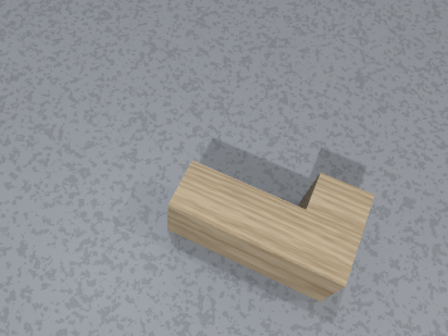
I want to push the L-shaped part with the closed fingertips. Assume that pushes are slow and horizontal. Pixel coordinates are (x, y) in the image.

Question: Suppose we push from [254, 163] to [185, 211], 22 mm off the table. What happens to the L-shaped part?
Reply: It slides, and turns counterclockwise by about 25° (seen from above).
